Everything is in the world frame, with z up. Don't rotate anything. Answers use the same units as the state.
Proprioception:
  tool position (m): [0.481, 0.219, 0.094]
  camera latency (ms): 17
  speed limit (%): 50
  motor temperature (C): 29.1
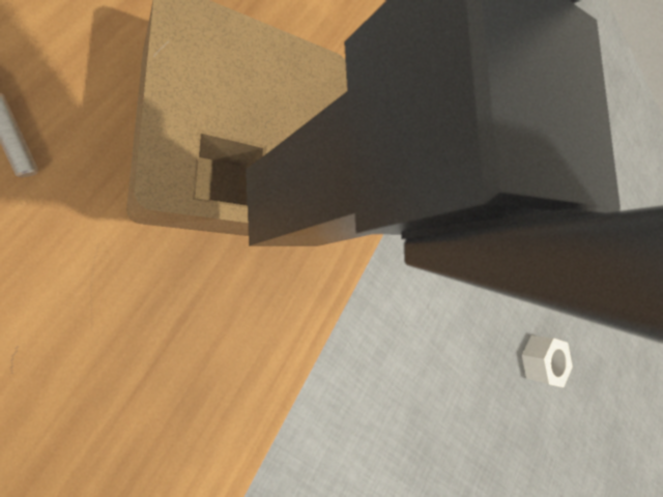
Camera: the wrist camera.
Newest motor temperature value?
29.1 C
